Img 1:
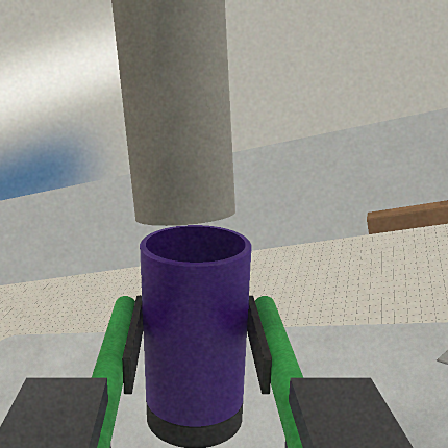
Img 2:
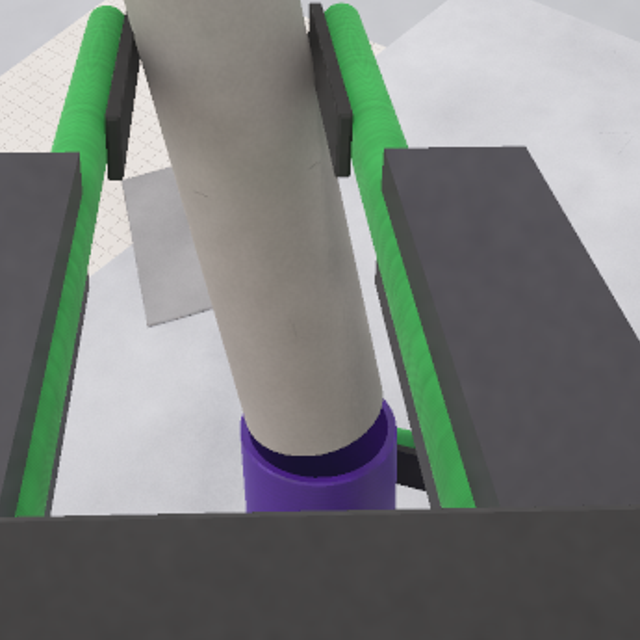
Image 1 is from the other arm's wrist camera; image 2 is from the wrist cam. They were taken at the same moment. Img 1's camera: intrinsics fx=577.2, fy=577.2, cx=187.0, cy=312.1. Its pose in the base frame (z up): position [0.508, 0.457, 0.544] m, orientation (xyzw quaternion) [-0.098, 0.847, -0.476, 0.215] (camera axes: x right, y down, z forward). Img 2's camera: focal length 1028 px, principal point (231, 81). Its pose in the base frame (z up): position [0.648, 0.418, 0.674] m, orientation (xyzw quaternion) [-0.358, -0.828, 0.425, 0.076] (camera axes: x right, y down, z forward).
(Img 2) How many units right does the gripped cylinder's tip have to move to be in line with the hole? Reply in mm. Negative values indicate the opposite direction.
0.7
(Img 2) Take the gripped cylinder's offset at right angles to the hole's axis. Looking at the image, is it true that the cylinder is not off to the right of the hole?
Yes
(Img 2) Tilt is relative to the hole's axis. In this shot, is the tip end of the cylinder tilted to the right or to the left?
It's tilted to the right.
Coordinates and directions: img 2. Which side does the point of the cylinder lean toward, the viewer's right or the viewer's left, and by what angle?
The viewer's right, 9.1°
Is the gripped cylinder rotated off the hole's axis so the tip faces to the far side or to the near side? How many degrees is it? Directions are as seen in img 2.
far side, 0.8°
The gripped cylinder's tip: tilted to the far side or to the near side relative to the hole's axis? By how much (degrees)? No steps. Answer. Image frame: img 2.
far side, 0.8°
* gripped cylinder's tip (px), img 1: (185, 215)
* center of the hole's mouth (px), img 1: (195, 243)
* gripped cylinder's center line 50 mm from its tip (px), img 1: (169, 16)
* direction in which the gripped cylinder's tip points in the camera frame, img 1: [0.08, 0.94, 0.34]
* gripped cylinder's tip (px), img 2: (313, 401)
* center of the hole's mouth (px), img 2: (317, 423)
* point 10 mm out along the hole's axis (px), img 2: (316, 385)
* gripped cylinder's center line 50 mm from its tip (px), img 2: (260, 191)
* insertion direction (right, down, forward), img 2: [0.06, 0.90, 0.42]
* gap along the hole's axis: 8.5 mm
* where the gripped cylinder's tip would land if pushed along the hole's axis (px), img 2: (314, 433)
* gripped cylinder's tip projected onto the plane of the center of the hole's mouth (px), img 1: (185, 243)
